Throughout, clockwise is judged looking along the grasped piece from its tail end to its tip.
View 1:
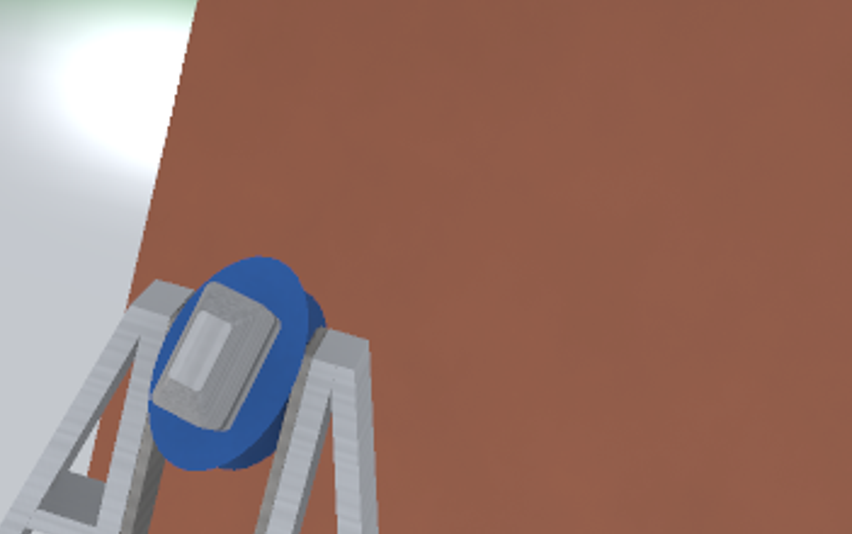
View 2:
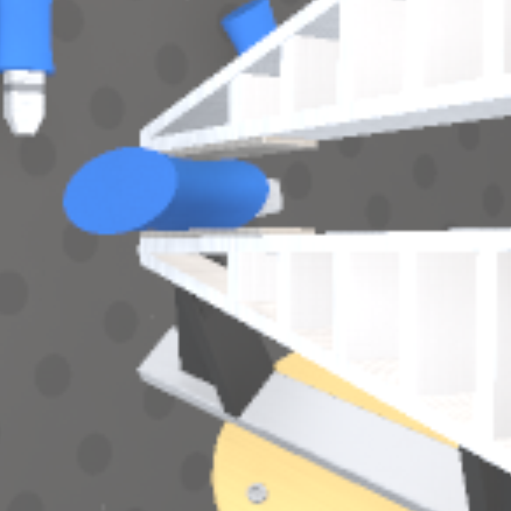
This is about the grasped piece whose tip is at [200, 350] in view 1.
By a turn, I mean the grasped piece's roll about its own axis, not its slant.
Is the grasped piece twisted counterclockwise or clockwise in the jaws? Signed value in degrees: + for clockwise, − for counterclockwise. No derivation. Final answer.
-10
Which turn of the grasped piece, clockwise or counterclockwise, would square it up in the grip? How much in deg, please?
clockwise, 10°
